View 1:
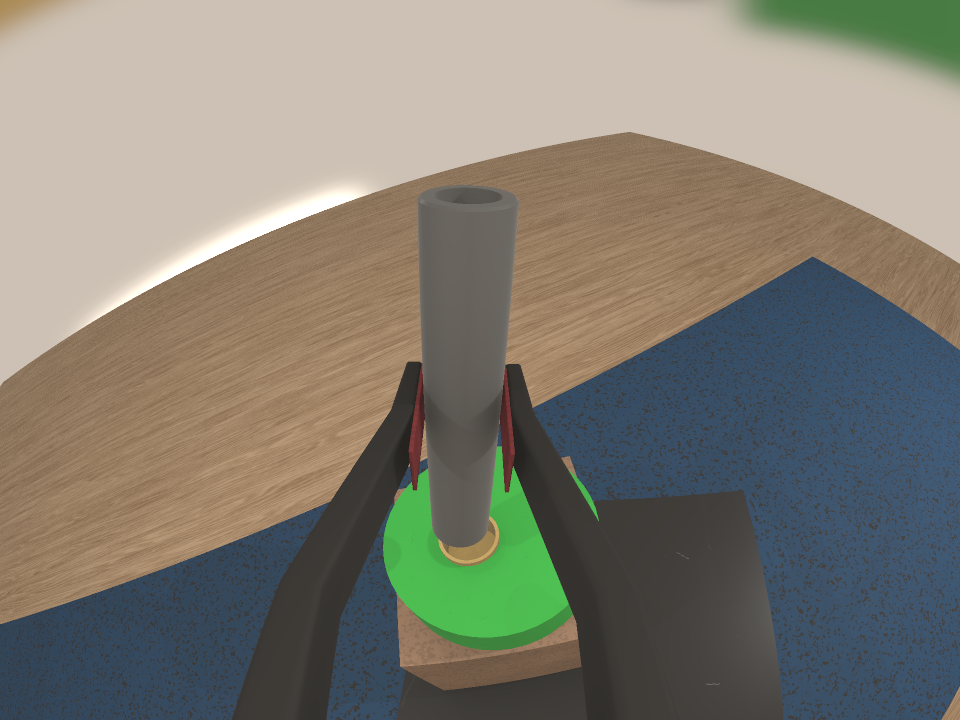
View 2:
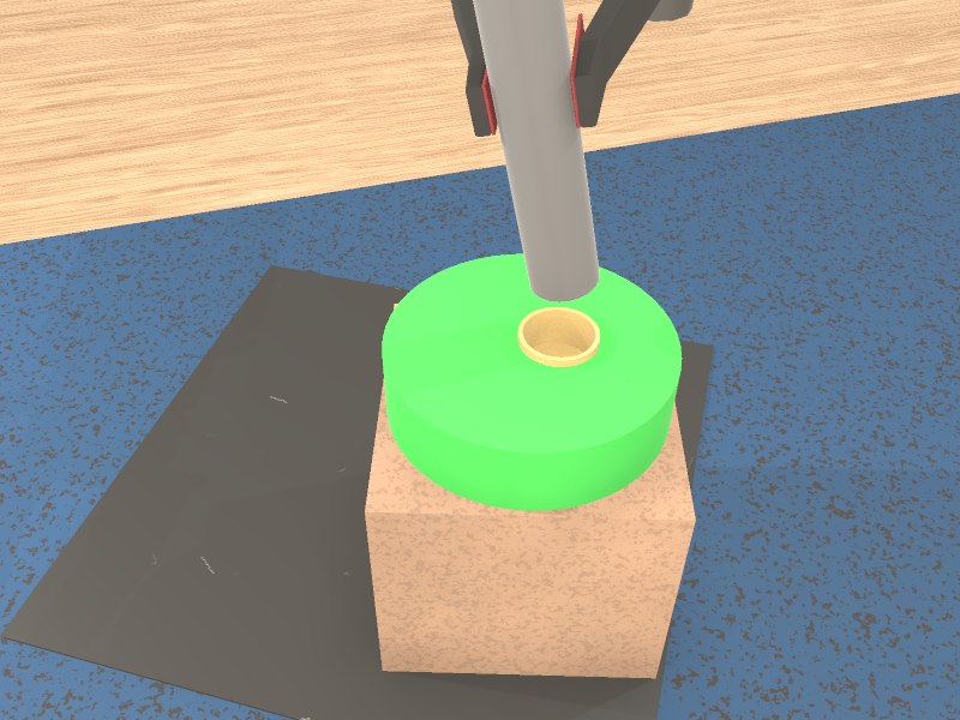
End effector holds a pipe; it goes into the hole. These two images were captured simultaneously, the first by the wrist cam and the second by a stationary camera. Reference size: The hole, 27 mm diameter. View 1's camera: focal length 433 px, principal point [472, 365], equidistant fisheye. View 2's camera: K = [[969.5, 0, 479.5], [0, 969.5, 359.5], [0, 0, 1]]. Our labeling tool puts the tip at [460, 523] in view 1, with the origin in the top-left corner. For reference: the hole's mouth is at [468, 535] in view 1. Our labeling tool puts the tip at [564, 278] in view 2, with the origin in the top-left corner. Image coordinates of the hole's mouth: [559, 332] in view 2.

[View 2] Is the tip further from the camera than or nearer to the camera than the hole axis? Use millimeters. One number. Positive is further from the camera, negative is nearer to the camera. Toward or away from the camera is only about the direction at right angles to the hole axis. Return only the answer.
4.6

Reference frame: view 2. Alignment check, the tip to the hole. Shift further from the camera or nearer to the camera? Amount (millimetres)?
Nearer, 4.6 mm

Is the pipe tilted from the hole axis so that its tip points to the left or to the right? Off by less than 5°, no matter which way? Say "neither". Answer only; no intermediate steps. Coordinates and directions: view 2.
Right

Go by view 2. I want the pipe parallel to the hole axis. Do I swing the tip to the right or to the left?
Left

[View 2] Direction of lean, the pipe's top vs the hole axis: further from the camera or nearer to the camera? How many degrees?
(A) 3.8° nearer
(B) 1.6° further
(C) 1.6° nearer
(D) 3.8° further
A

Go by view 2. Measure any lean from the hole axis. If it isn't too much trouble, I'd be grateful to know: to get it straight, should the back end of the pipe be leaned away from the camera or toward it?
Away

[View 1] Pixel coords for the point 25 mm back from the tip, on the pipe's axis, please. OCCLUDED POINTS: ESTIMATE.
[460, 490]

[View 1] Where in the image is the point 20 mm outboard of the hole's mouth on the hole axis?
[461, 516]

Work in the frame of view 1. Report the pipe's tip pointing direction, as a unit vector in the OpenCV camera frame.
[-0.03, 0.80, 0.59]

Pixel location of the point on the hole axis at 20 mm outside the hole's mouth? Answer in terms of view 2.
[562, 290]

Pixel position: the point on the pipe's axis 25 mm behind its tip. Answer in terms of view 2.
[555, 222]

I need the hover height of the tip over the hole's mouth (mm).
21.9 mm

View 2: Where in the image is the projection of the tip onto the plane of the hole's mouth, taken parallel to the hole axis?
[560, 324]

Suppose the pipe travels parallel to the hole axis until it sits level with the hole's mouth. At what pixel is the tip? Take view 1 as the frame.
[468, 544]
